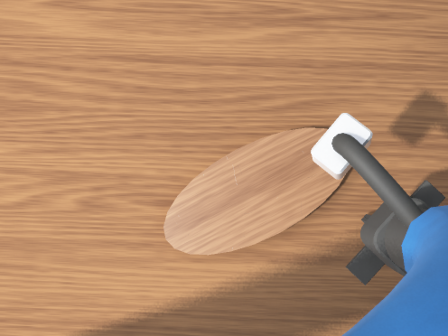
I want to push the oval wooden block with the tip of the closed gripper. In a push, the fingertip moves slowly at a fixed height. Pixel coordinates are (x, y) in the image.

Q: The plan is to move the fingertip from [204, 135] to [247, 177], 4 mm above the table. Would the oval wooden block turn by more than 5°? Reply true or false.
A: false
